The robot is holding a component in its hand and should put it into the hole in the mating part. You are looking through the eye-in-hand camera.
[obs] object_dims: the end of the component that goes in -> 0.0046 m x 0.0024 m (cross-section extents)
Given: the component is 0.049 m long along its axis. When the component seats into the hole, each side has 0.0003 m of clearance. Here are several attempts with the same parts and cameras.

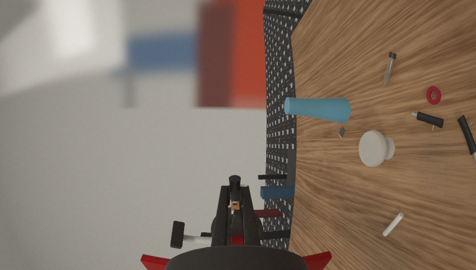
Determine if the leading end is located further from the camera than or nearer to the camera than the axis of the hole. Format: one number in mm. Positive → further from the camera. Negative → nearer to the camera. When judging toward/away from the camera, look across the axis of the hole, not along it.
0.0
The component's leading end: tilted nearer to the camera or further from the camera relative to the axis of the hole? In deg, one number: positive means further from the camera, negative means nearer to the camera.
0
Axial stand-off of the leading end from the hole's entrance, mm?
Hard to tell from this far: about 0 to 9 mm. A closer look would help.

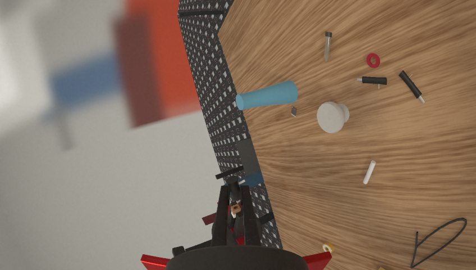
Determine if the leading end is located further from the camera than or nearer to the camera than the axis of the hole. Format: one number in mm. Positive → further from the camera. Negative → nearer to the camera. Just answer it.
2.3
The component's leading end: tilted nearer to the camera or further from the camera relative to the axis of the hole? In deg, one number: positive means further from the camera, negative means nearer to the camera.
3
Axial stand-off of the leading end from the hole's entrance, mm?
Hard to tell from this far: about 0 to 17 mm. A closer look would help.

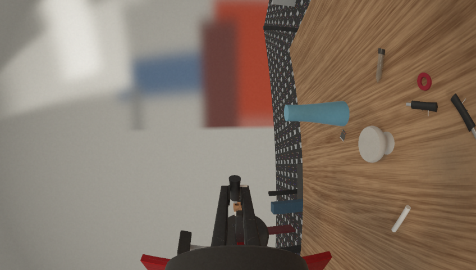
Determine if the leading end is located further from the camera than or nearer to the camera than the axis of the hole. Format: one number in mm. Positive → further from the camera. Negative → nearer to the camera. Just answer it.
-2.2
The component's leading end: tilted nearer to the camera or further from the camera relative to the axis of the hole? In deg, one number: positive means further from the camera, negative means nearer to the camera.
7
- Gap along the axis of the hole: 8.5 mm

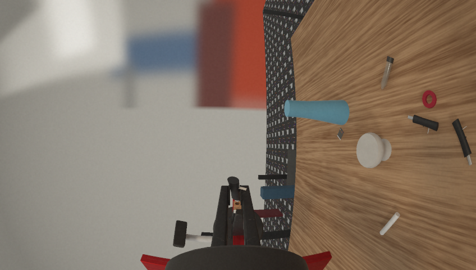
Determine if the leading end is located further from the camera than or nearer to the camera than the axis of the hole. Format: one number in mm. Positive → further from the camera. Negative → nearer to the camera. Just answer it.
-2.1
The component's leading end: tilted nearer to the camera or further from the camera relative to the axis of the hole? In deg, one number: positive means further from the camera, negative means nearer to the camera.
5
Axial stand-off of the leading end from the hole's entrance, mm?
Hard to tell from this far: about 0 to 17 mm. A closer look would help.

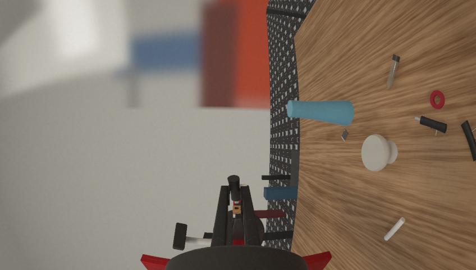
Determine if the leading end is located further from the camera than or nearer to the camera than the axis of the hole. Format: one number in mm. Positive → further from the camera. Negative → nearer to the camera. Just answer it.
3.5
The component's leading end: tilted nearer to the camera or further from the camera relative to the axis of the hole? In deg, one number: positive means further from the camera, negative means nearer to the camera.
0
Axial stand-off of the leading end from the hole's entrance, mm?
Hard to tell from this far: about 0 to 13 mm. A closer look would help.

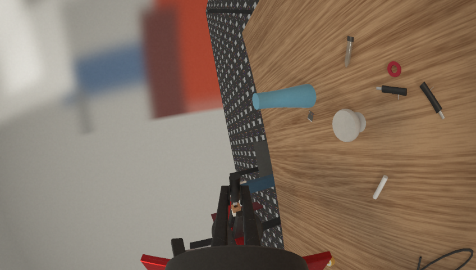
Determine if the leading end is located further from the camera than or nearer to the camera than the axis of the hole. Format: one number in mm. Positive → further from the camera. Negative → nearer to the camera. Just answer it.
-1.3
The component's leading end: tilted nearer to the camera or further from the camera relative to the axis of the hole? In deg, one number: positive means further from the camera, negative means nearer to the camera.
-5
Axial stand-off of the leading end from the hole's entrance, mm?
Hard to tell from this far: about 0 to 13 mm. A closer look would help.

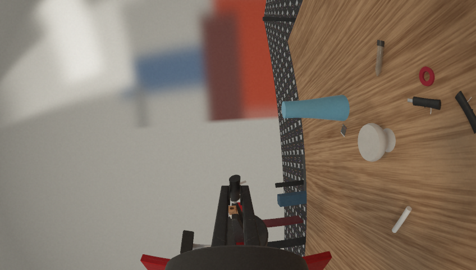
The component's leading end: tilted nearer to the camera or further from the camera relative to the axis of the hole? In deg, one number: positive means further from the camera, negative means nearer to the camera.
5
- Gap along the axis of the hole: 11.7 mm

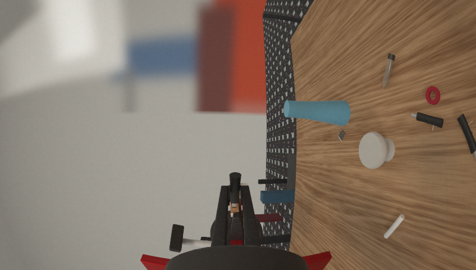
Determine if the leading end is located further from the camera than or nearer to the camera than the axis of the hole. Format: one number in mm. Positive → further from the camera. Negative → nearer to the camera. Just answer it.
-1.7
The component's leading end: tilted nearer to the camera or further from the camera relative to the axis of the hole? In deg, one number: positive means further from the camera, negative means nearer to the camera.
-8
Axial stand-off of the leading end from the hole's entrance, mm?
Hard to tell from this far: about 0 to 9 mm. A closer look would help.
